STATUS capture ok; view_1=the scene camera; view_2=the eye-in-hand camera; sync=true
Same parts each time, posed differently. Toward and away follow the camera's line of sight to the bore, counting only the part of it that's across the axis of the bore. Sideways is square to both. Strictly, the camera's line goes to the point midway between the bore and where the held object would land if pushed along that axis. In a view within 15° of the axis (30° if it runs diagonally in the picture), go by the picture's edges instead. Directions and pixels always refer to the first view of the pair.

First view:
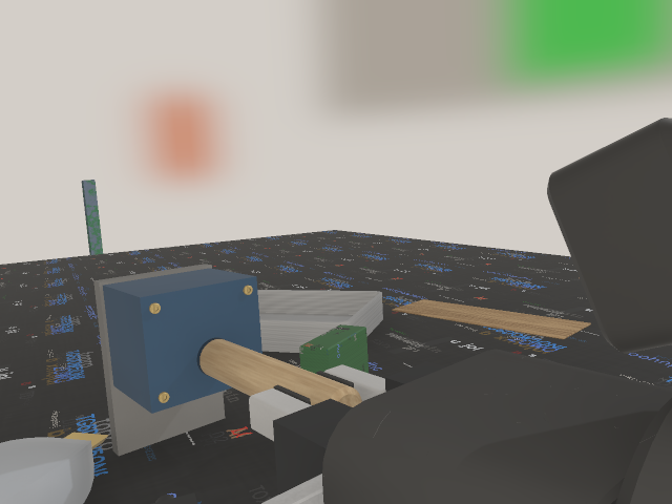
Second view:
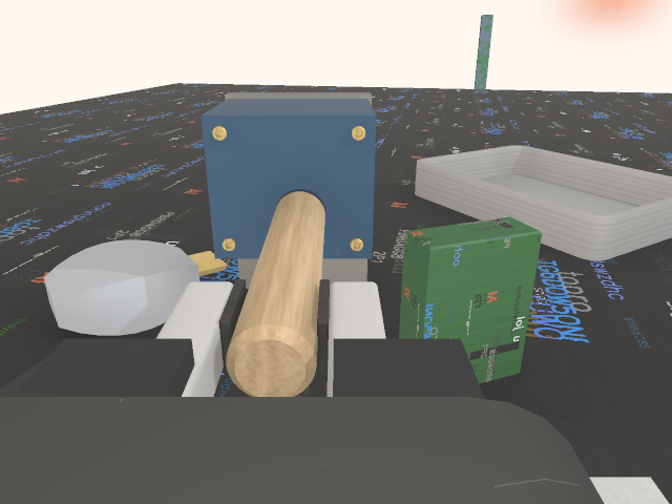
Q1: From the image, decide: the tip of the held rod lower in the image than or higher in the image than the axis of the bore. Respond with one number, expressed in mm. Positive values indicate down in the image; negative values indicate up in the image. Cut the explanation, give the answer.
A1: 0.0

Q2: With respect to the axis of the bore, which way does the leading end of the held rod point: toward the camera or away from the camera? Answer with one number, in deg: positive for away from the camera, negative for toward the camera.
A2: 0

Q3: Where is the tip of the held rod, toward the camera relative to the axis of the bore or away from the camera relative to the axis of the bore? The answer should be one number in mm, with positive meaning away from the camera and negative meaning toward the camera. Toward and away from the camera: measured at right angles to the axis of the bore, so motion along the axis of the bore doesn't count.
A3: 0.0

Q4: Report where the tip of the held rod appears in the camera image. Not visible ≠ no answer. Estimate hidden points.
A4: x=215, y=356

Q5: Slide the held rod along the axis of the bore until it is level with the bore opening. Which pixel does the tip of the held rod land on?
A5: x=214, y=356

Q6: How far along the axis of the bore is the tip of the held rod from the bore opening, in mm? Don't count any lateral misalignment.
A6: 0.1 mm

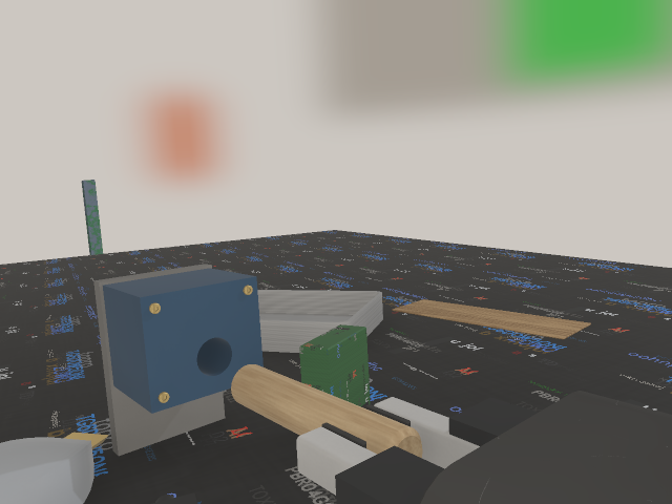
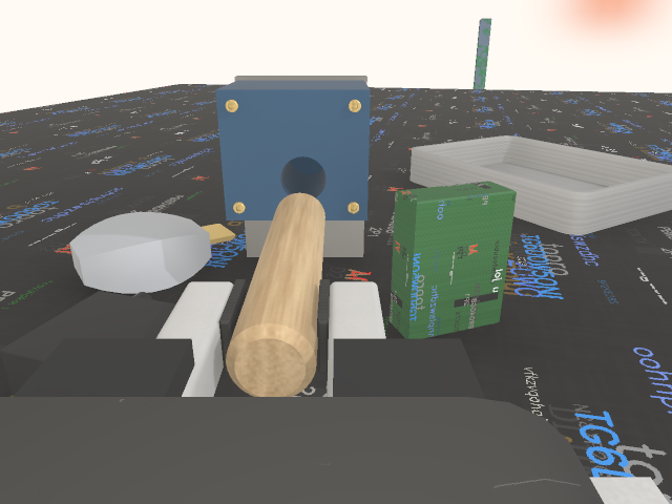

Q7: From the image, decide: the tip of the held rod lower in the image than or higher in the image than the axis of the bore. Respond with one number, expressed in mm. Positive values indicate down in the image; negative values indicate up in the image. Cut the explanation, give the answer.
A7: 4.6

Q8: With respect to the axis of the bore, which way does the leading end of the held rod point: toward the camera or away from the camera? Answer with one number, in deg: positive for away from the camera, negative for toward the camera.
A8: 0

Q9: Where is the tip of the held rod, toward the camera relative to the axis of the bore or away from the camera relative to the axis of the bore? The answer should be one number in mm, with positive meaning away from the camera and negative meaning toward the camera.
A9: 3.8

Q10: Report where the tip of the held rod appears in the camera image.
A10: x=246, y=383

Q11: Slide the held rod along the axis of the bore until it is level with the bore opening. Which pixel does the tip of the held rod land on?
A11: x=216, y=369

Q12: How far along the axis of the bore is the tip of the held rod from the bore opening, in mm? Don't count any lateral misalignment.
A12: 25.6 mm

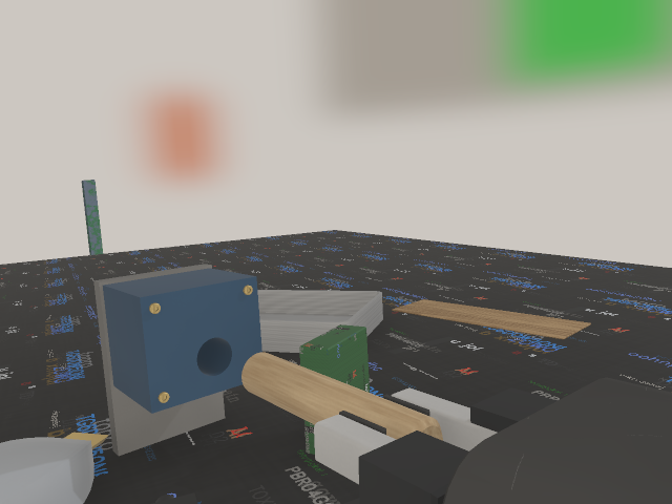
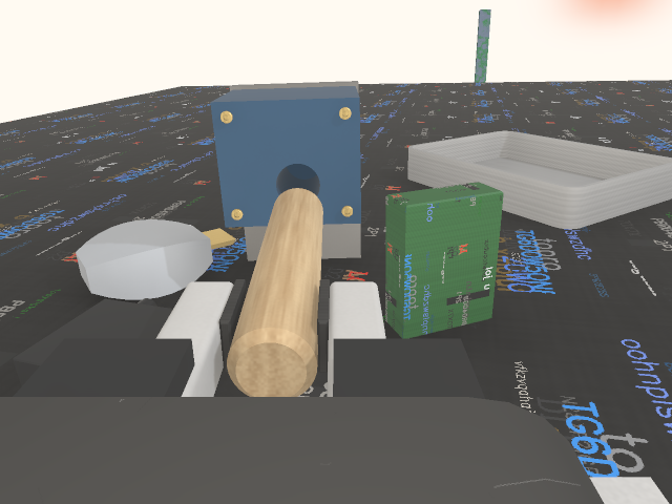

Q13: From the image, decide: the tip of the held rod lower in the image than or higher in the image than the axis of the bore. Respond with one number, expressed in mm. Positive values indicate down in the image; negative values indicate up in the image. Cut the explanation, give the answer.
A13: -1.2

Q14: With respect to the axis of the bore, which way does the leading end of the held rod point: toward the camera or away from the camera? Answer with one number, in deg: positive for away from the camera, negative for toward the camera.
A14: -1

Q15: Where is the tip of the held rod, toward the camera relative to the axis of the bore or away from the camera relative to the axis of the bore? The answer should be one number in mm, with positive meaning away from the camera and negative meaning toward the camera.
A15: 1.9

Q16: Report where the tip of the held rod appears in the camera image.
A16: x=257, y=371

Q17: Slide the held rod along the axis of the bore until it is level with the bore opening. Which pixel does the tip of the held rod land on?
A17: x=219, y=355

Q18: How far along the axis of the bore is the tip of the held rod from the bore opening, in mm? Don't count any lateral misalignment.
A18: 31.5 mm
